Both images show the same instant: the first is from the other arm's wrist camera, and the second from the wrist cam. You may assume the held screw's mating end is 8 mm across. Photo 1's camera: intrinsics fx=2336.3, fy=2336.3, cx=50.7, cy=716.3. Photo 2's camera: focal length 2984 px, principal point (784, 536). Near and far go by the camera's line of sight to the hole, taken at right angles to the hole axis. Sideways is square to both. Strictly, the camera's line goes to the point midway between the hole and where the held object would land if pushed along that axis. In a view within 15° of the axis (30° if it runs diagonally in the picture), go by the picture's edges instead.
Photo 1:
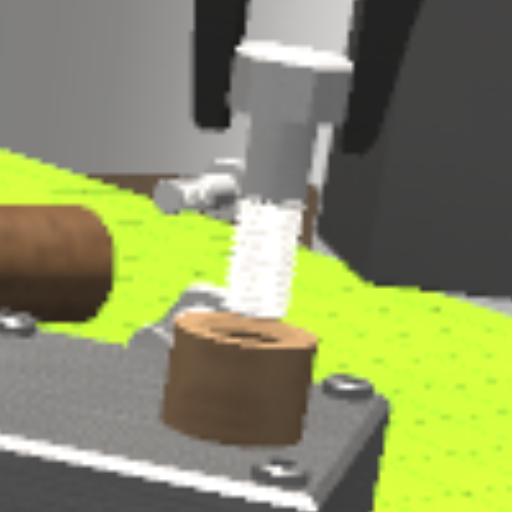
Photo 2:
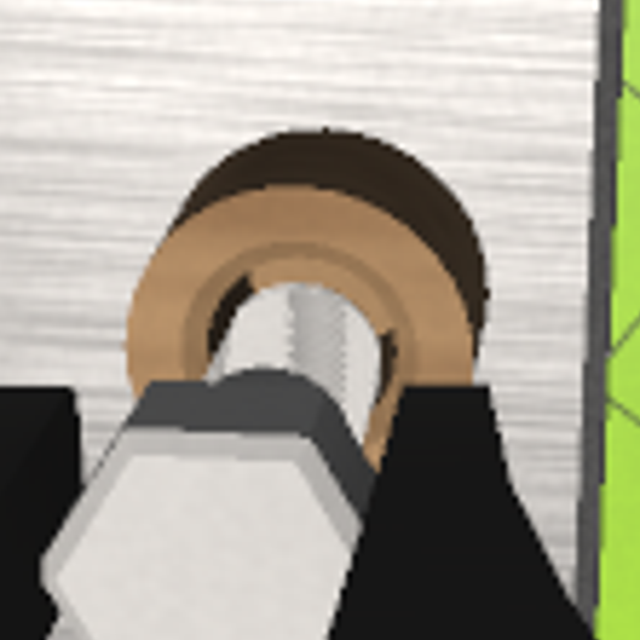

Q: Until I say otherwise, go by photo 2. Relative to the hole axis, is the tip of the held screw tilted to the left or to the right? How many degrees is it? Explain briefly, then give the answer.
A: Tip at (303, 357)
30 mm back along its center line: (215, 586)
If it were straight, that would be at (214, 588)
The difference has a component of 0.1 px to the left
At about 25.49 px/mm, that's 0.1 / 25.49 = 0.0 mm
Its rear end leans asin(0.0 / 30) = 0° that way
Answer: 0 degrees
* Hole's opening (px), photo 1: (246, 329)
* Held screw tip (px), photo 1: (253, 312)
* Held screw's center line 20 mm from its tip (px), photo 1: (281, 141)
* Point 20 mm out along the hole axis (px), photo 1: (273, 159)
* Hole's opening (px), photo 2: (299, 355)
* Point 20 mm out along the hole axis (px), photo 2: (244, 495)
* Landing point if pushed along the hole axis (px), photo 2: (308, 345)
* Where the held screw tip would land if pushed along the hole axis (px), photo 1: (251, 329)
